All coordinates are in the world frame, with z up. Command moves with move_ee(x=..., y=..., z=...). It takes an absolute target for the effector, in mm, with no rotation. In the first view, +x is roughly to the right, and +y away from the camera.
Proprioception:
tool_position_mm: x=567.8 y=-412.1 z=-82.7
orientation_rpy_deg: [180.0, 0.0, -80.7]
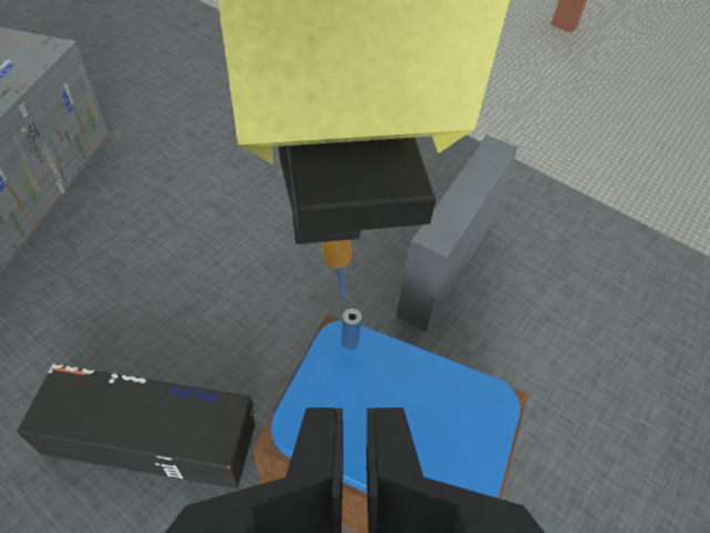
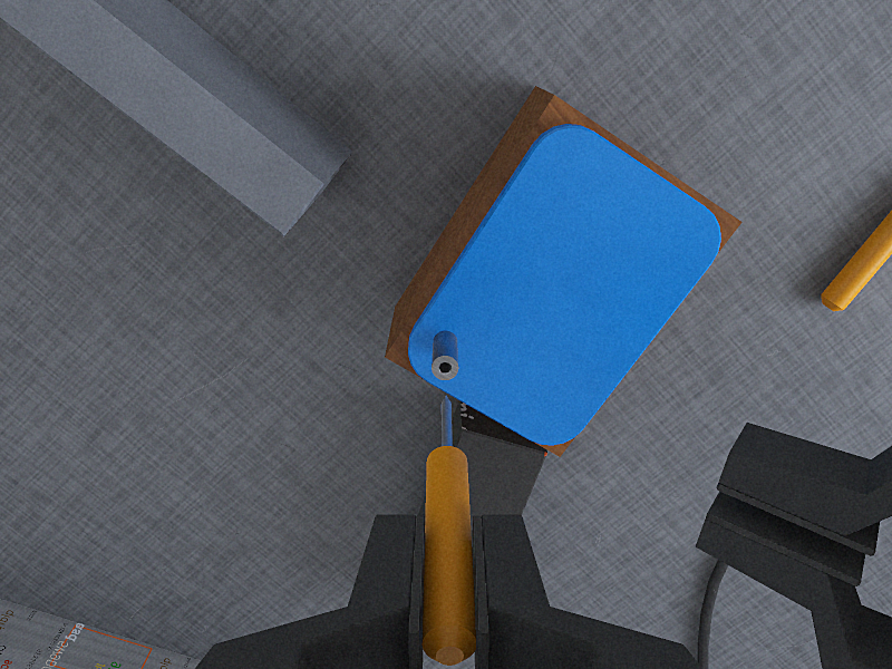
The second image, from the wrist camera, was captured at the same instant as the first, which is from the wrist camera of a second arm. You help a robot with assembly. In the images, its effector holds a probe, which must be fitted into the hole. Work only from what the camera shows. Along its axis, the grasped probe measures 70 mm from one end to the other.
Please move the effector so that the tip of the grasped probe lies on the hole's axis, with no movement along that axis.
move_ee(x=570.7, y=-411.4, z=-82.7)
